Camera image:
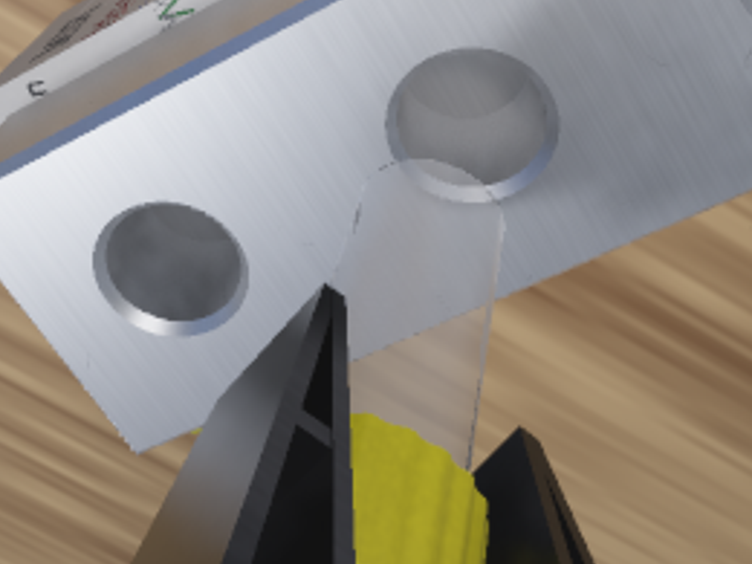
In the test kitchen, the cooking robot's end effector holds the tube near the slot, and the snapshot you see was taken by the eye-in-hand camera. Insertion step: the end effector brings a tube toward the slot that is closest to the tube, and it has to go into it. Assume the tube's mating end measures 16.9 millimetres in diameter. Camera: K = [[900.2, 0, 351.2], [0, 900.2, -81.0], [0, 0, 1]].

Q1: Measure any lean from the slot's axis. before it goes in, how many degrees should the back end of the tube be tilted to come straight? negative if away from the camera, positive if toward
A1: +11°
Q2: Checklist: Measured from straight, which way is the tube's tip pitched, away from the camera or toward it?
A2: The tip is pitched 11° toward the camera.
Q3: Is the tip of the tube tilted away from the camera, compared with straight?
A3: No
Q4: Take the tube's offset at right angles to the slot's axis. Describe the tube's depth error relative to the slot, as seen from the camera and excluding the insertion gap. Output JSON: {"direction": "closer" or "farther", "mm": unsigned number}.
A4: {"direction": "farther", "mm": 6}
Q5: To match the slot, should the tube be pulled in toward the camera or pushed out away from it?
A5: Pulled in
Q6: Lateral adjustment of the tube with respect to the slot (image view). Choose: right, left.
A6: Right
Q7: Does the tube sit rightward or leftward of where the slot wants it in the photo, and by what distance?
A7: Leftward, 5 mm
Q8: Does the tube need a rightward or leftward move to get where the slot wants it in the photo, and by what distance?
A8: Rightward, 5 mm
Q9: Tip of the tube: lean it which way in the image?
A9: Left
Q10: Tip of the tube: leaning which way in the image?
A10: Right
